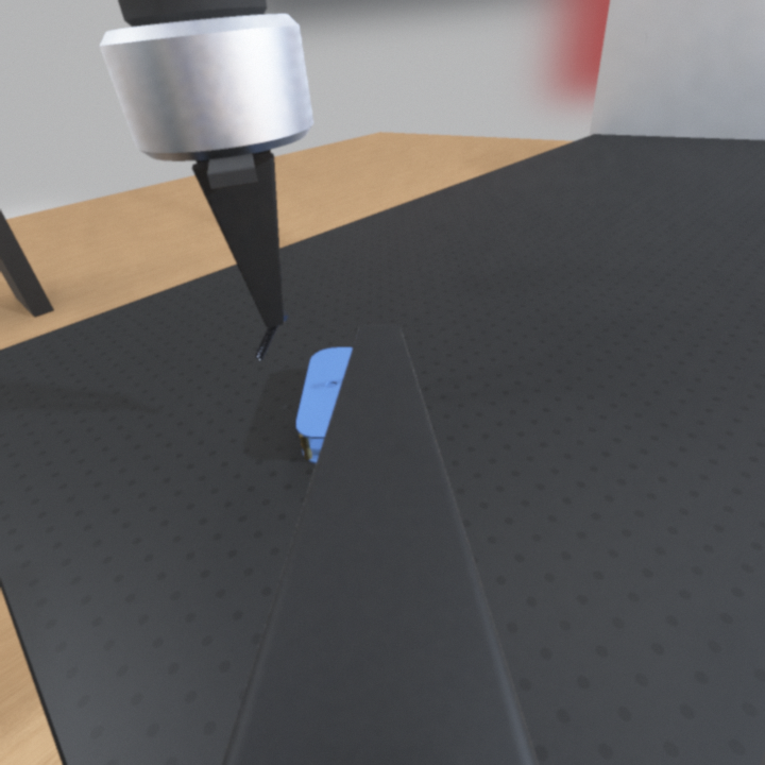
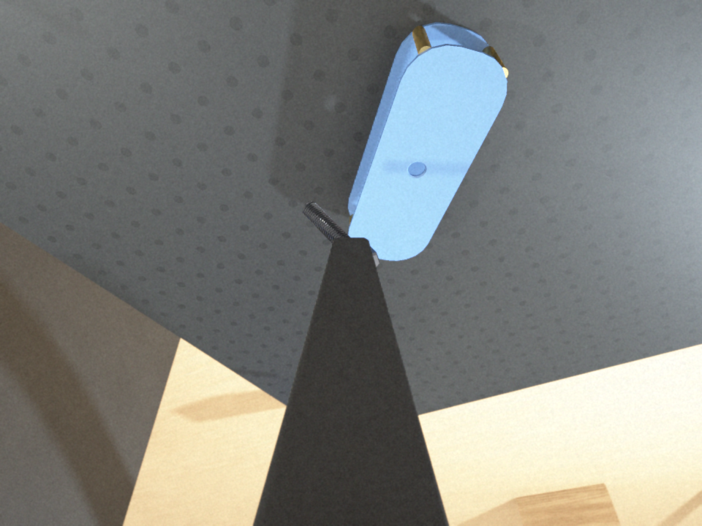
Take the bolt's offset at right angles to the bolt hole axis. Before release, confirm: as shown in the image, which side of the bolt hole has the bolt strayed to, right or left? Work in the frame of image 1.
Left
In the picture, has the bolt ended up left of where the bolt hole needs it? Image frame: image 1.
Yes
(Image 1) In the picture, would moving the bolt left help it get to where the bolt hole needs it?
No
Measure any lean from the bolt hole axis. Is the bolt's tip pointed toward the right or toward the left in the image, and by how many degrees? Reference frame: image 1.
Toward the left, 34°
